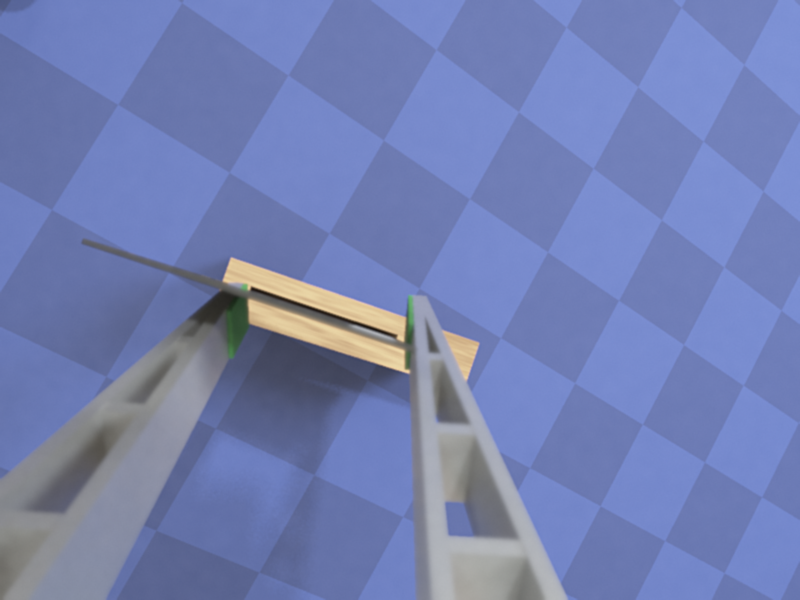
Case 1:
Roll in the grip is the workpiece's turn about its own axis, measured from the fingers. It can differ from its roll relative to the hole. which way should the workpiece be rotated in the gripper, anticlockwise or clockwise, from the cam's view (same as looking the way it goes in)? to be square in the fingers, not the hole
anticlockwise

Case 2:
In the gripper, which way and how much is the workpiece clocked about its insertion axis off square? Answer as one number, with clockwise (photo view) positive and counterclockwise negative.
14.3°

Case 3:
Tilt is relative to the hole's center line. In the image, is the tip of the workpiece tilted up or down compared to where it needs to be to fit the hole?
down

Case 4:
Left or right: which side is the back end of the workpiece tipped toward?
Left

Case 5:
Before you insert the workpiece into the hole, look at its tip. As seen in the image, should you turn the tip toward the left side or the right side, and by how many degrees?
The left side, 13.8 degrees

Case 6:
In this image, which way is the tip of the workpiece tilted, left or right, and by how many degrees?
Right, 13.8 degrees

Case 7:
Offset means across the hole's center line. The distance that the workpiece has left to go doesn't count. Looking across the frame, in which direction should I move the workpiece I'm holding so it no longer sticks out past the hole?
To the right.

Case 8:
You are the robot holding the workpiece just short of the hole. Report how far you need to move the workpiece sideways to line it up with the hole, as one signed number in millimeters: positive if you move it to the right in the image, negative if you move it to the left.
+8.4 mm

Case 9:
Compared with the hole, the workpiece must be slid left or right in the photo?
Right

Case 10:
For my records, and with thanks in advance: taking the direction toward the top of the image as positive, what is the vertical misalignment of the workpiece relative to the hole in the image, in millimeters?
+3.4 mm

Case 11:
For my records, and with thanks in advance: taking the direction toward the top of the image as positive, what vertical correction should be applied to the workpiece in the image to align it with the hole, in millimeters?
-3.4 mm

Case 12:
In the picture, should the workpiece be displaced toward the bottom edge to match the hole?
Yes
